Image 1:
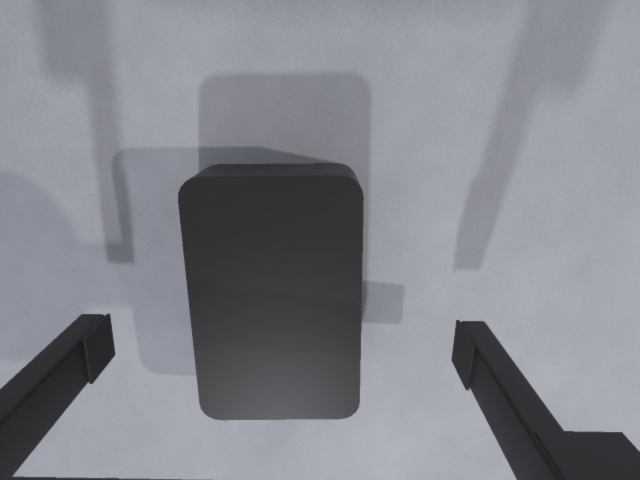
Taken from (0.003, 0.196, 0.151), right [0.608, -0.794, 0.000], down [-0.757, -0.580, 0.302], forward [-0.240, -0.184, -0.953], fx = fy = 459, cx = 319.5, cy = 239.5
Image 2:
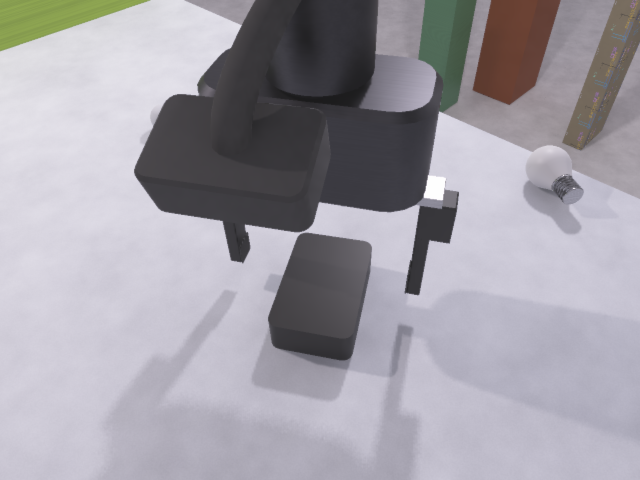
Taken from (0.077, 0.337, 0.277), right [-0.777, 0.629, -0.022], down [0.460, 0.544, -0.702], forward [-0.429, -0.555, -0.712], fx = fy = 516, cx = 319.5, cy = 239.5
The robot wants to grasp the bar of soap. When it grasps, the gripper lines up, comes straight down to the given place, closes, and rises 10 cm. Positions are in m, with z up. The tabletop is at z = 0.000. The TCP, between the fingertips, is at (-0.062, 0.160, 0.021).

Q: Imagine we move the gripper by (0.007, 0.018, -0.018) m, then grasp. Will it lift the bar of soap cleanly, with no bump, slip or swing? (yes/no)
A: yes

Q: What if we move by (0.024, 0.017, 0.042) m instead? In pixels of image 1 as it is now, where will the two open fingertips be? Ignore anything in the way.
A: (14, 309) and (527, 318)

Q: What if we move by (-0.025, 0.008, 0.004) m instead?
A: (49, 381) and (387, 387)
